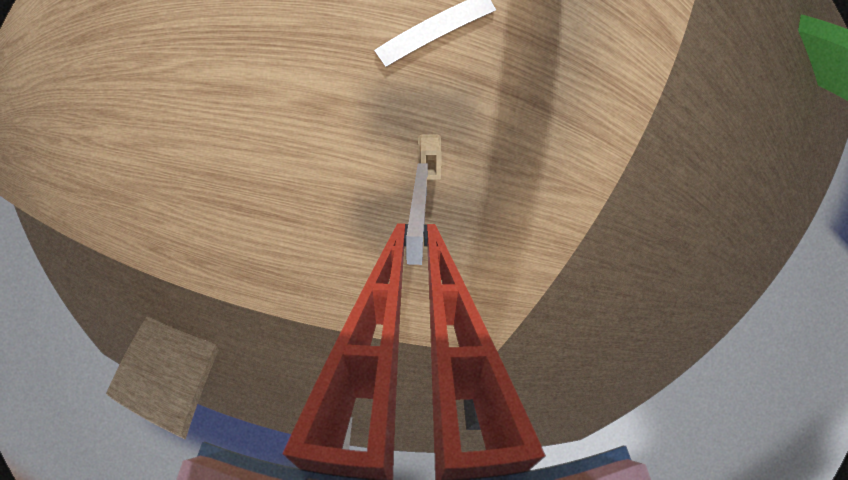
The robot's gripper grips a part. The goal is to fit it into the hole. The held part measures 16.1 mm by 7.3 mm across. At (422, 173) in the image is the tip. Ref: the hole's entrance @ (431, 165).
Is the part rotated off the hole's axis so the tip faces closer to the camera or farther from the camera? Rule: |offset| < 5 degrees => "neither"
neither
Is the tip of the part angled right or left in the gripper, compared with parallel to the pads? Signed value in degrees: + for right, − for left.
2.7
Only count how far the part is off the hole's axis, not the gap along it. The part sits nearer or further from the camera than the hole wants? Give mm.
Further, 3 mm.
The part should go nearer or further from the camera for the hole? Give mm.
Nearer, 3 mm.
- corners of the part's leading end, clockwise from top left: (417, 163), (427, 163), (427, 183), (417, 183)
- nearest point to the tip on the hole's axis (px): (431, 169)
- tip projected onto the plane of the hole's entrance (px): (422, 169)
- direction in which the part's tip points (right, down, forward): [0.03, -0.56, 0.83]
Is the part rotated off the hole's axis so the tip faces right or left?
right
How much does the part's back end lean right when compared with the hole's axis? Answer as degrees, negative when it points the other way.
-2.7
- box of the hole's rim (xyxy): [425, 154, 436, 175]
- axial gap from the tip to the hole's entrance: 8 mm
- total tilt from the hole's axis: 4.0 degrees
